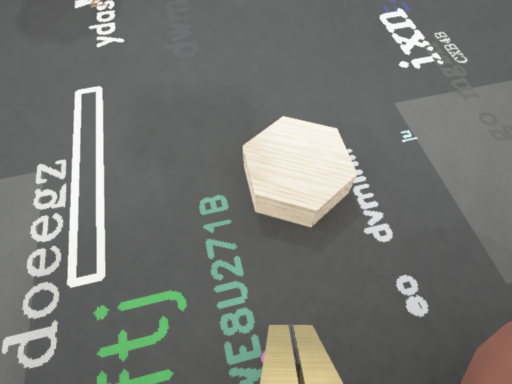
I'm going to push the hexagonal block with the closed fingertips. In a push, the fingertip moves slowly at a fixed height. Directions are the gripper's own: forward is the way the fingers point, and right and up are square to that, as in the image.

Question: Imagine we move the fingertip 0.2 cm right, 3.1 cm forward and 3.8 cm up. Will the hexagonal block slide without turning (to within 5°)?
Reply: Yes
